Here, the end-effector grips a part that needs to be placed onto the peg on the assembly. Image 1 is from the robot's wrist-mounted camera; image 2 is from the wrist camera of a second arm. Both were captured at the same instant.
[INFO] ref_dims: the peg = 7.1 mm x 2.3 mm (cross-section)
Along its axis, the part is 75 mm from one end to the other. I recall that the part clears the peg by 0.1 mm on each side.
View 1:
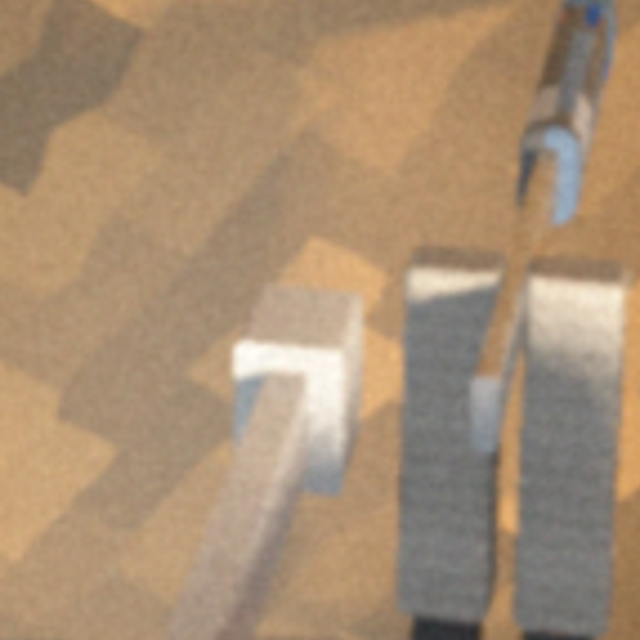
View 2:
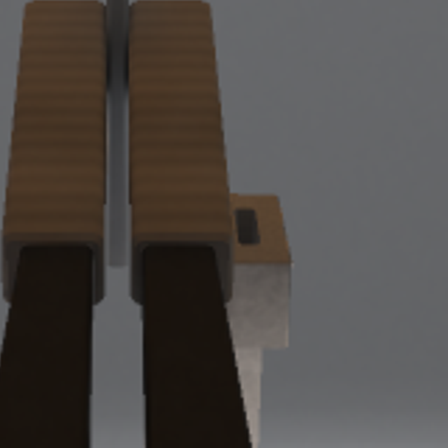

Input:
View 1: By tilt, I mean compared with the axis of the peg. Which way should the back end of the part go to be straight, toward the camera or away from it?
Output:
Toward the camera, by 3°.

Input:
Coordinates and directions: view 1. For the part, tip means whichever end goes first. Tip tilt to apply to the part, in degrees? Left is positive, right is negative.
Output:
-2°

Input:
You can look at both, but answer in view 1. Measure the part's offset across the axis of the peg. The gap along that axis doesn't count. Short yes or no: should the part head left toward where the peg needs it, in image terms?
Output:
No
